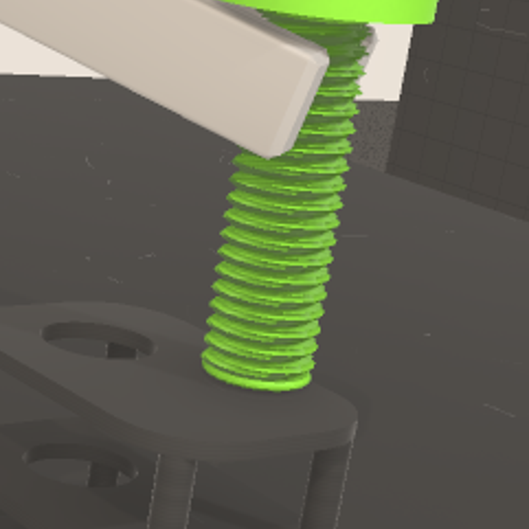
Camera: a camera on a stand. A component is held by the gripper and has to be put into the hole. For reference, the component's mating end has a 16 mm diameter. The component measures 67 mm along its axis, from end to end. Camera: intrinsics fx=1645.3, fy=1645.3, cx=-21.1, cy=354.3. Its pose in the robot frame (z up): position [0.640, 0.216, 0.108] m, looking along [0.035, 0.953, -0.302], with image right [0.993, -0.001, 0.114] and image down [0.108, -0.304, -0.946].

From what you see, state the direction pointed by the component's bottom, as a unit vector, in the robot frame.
[0.01, 0.01, -1.00]
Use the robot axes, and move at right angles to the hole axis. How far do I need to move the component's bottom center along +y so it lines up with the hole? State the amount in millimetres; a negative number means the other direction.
11.2
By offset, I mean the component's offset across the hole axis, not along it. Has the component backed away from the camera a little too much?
No
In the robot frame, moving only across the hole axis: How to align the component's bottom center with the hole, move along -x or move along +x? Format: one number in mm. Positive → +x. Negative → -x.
-21.6
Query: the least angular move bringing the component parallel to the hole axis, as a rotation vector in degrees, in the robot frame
[-1, 1, 0]
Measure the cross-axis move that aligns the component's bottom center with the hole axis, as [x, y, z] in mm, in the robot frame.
[-21.6, 11.2, 0.0]
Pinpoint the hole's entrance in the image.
(98, 340)
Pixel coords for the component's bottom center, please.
(255, 373)
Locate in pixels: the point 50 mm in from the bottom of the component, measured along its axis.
(314, 18)
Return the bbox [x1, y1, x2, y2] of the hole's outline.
[39, 322, 156, 359]
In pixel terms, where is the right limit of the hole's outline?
(156, 349)
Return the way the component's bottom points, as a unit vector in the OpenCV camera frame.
[-0.10, 0.94, 0.31]
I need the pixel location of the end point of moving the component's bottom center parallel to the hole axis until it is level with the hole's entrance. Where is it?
(254, 379)
